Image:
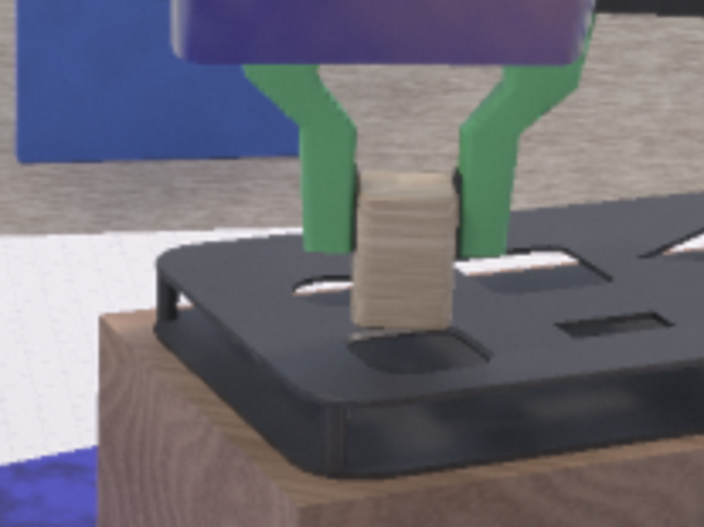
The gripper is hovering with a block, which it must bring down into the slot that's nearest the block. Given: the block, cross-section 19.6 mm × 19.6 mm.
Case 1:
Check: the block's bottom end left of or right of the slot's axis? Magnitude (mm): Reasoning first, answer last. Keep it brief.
Leading end at (400, 315), slot at (418, 349)
Gap along the axis ≈ 6.9 mm
Pushed straight in, it lands at (399, 348)
Its miss has a component of 19.3 px left
Scale that way ≈ 4.97 px/mm
Offset = 19.3 / 4.97 = 3.9 mm
Final answer: left, 3.9 mm

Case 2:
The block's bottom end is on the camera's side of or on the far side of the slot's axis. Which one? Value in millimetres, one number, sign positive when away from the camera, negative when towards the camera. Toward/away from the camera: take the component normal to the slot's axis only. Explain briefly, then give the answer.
Leading end at (400, 315), slot at (418, 349)
Gap along the axis ≈ 6.9 mm
Pushed straight in, it lands at (399, 348)
Its miss has a component of 0.5 px away from the camera
Scale that way ≈ 1.64 px/mm
Offset = 0.5 / 1.64 = 0.3 mm
Final answer: 0.3

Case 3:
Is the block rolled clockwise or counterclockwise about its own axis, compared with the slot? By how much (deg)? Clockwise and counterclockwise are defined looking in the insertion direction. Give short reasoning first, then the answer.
Across its leading end, its midline runs from (355, 314) to (445, 316)
Matched to the slot, that would run from (358, 319) to (441, 311)
So it's rolled about 21° clockwise
Final answer: clockwise, 21°

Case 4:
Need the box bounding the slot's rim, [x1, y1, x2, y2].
[339, 324, 498, 375]

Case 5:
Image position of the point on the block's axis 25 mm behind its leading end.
(406, 195)

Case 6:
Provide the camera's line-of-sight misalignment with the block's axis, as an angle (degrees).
72°

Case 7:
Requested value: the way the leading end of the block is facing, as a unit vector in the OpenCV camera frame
[-0.06, 0.97, 0.22]

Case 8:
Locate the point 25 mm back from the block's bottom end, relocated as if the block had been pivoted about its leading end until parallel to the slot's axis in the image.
(404, 195)
